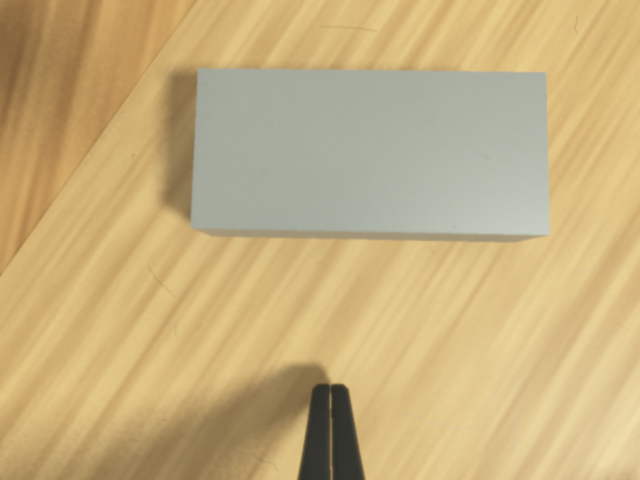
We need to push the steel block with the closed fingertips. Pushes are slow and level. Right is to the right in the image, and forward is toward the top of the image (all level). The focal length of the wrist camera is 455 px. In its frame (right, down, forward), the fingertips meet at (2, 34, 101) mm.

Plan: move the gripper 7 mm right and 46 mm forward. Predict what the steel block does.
It slides along with almost no turn.

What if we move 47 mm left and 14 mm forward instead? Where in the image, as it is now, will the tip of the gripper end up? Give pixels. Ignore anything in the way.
(123, 327)

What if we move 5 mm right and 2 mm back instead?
(354, 401)

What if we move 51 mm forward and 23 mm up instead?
(330, 134)
